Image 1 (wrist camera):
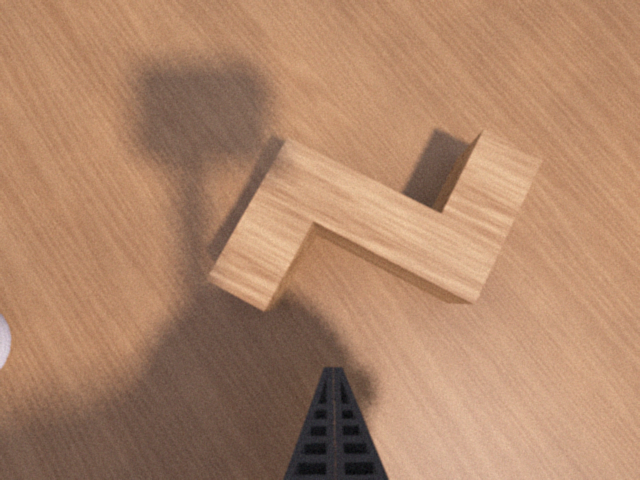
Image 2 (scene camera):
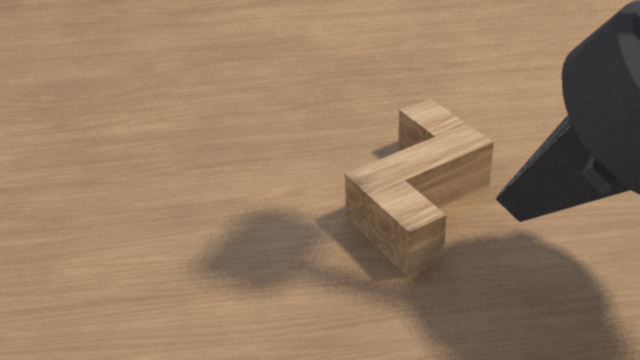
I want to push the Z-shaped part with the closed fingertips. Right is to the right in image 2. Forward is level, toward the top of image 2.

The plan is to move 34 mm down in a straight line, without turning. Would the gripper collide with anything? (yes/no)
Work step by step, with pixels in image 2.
Path of the gripper's tip: (509, 207) to (503, 255)
Height above the table: 28 mm to -6 mm
After 24 mm, a finger hits the table at (517, 252).
Answer: yes
